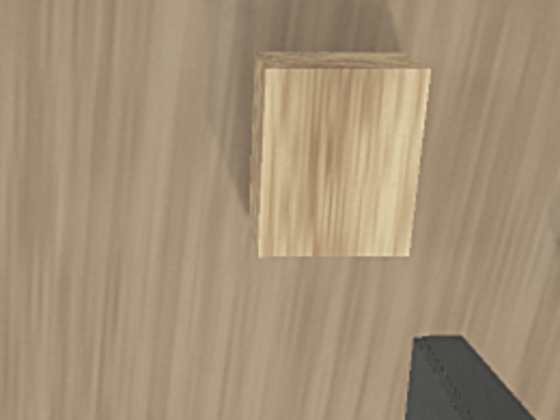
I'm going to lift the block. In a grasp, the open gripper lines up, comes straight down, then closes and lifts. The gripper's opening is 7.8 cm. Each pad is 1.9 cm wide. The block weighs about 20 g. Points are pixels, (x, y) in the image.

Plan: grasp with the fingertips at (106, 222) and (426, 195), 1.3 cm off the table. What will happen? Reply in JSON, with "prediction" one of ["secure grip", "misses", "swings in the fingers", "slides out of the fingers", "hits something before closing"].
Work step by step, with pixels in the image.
Way in: clear.
The fingers overlap it by 0.8 cm from their tips.
Width at the pads: 3.7 cm
Once gripped, the pads press on it head-on.
Weight: about 20 g
Center of mass: (331, 152), 1.3 cm horizontally from the middle of where it's gripped
The pads can hold that.
Answer: {"prediction": "secure grip"}
